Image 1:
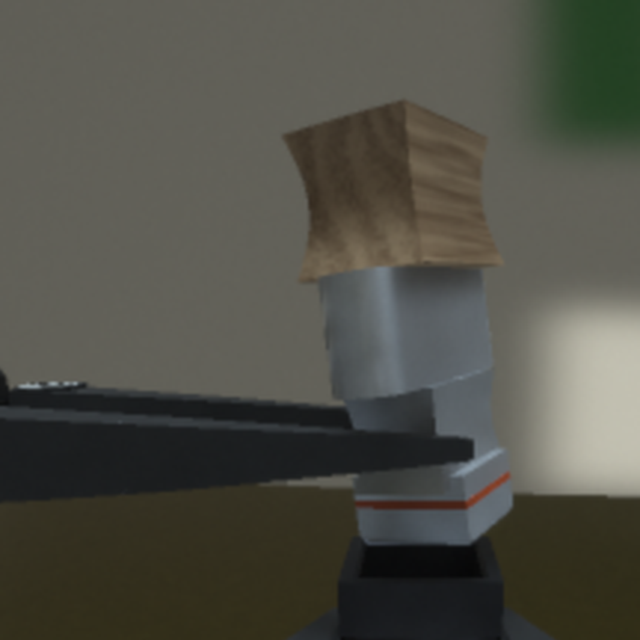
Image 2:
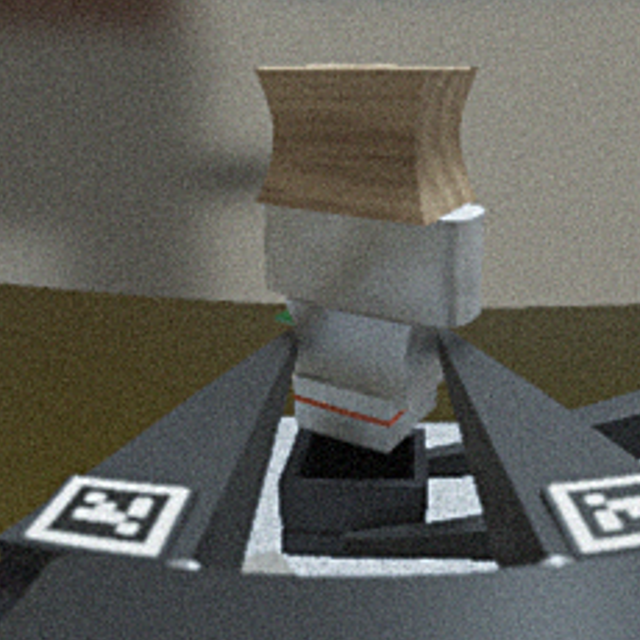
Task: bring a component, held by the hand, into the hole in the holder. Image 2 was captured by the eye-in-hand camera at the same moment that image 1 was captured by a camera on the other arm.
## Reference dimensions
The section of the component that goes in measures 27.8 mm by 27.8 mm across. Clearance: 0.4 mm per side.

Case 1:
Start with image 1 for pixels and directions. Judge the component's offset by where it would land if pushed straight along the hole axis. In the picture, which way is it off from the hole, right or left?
right

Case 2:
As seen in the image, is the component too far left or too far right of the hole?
Too far right

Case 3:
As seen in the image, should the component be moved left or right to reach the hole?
Left

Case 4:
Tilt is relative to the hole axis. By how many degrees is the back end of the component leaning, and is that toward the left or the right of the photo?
7°, toward the left.

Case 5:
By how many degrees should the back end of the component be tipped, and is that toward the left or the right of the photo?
7°, toward the right.

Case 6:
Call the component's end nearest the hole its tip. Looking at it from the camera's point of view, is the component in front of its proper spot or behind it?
front

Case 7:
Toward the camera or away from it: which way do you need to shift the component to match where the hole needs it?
Away

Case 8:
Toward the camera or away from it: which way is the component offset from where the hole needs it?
Toward
